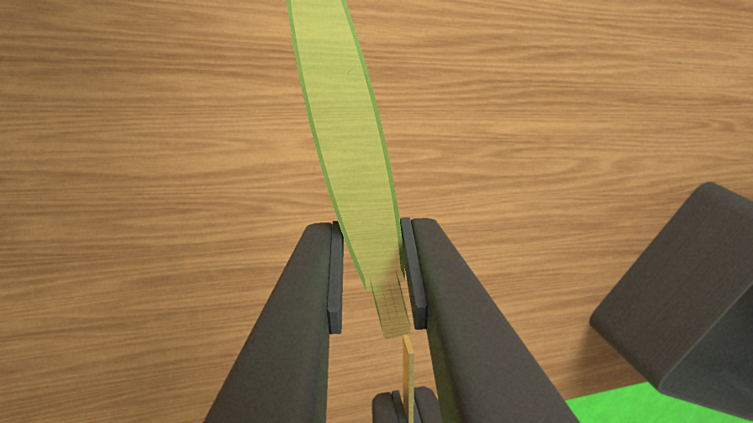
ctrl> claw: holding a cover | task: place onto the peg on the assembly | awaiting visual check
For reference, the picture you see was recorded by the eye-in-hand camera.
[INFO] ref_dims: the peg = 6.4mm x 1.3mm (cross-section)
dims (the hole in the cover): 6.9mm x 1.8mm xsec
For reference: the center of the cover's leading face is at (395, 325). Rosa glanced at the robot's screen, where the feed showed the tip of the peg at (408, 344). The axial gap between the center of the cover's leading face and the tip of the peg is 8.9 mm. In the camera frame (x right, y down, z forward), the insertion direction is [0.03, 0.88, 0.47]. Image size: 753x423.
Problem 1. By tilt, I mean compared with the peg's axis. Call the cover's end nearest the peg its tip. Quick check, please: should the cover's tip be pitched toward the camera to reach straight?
No
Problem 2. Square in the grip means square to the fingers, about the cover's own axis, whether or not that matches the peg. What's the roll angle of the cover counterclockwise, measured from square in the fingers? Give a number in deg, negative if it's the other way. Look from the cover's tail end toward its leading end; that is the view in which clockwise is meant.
2
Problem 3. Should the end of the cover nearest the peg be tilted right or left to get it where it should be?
left
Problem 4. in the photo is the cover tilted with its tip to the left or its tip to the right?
right
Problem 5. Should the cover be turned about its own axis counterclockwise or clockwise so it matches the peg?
counterclockwise
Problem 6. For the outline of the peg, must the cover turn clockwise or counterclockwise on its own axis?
counterclockwise
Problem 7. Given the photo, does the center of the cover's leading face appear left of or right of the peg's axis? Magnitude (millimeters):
left, 2.9 mm
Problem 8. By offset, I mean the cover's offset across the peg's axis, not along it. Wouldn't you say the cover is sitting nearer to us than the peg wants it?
Yes
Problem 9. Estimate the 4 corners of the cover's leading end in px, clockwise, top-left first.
(380, 319), (405, 312), (412, 333), (384, 340)
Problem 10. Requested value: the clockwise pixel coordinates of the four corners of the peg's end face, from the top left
(402, 335), (407, 334), (414, 353), (408, 354)
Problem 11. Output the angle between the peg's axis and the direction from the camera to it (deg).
47°
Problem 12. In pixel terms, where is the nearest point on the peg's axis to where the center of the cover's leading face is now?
(408, 314)
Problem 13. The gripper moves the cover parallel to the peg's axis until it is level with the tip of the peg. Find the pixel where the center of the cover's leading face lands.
(396, 355)
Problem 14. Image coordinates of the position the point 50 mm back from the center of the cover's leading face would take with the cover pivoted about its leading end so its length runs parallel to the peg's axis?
(392, 105)
